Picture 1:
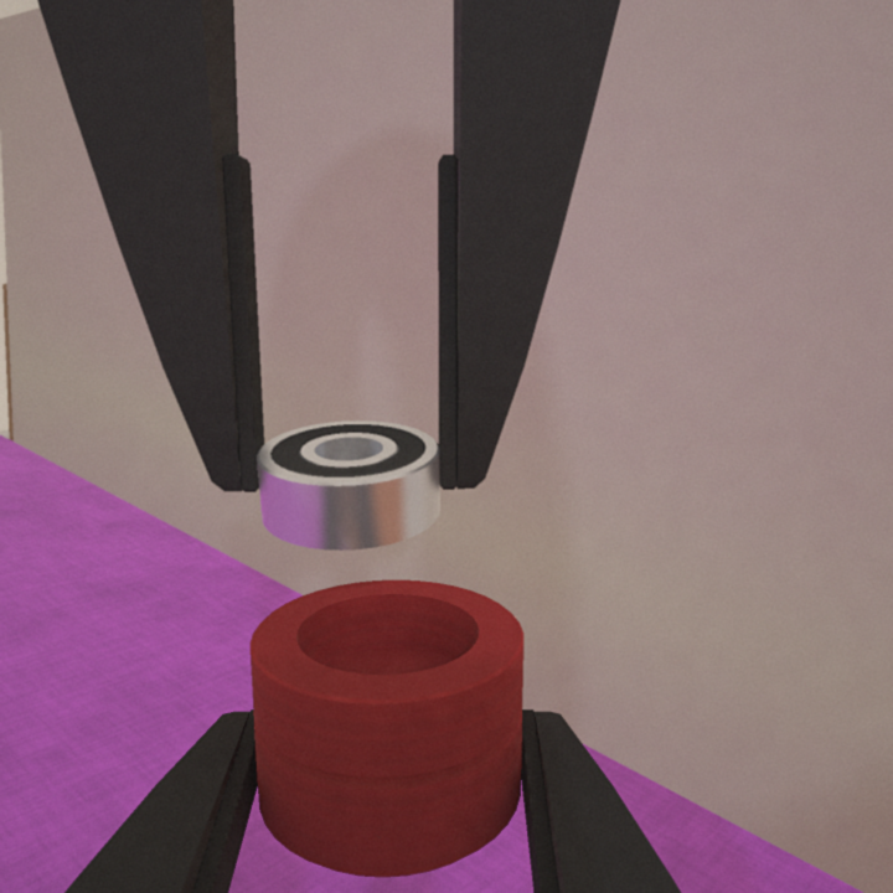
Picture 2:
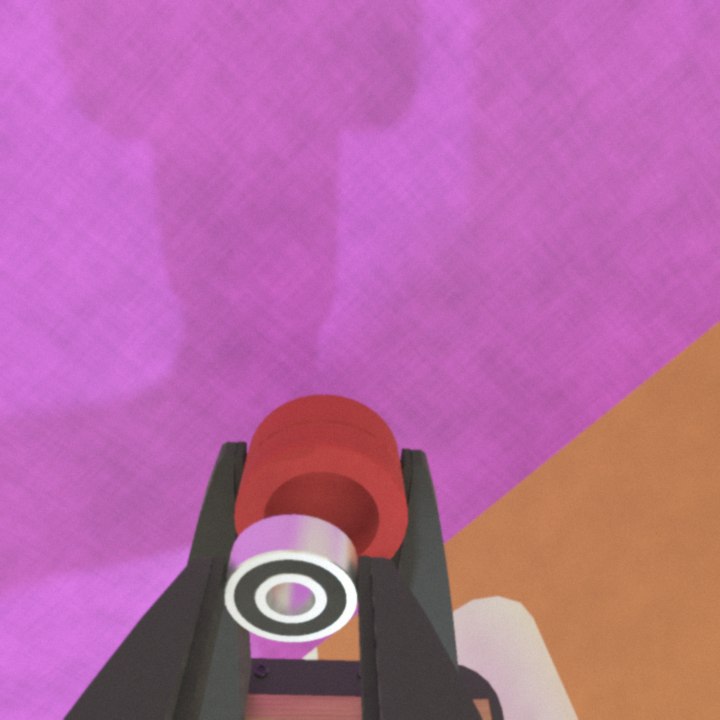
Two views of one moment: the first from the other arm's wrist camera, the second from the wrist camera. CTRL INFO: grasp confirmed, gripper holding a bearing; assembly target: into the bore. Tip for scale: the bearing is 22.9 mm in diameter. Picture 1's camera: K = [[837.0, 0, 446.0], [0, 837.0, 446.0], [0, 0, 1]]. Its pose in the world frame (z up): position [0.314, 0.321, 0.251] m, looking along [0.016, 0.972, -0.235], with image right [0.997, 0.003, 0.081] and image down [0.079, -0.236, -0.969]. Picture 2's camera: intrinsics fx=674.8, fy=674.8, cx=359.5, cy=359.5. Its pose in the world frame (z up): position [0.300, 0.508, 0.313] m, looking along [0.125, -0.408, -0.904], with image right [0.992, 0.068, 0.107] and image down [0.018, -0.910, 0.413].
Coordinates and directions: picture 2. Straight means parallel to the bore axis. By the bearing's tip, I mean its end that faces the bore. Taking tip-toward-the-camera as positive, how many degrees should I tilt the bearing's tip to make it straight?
-7.0 degrees
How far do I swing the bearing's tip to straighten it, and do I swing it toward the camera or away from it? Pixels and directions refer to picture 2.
7.0°, away from the camera
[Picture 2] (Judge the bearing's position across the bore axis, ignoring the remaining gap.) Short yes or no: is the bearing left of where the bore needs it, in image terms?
Yes
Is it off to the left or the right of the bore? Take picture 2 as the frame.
left
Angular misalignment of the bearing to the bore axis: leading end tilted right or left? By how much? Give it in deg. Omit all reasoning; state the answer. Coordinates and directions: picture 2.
right, 0.2°
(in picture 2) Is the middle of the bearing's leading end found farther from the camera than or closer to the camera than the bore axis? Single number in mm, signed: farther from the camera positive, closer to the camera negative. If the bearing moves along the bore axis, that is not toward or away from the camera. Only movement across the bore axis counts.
-3
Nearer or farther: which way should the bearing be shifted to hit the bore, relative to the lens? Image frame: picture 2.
Farther
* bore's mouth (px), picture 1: (388, 630)
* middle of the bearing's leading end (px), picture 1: (352, 509)
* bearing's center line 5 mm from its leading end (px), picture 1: (350, 473)
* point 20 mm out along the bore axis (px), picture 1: (385, 482)
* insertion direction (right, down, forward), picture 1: [0.00, 0.97, 0.23]
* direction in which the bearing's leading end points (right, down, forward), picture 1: [0.01, 0.94, 0.34]
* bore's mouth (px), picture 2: (321, 520)
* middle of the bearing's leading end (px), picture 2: (294, 561)
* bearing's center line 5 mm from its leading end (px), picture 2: (292, 583)
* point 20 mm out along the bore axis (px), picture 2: (318, 591)
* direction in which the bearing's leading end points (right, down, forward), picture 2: [-0.01, -0.51, 0.86]
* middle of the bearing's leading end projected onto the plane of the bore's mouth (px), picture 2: (299, 509)
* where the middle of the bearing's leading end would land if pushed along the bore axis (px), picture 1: (355, 621)
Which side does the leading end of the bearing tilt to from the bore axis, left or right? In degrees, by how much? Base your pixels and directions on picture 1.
right, 1.0°
